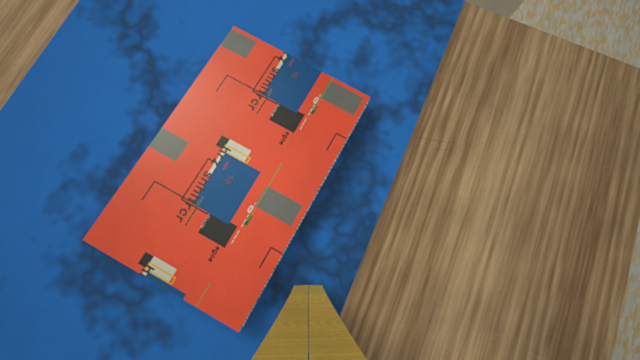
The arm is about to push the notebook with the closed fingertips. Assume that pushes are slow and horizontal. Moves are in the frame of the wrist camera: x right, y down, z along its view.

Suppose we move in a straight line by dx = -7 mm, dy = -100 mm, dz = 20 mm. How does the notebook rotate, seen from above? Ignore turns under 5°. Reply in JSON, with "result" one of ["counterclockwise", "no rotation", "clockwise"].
{"result": "counterclockwise"}
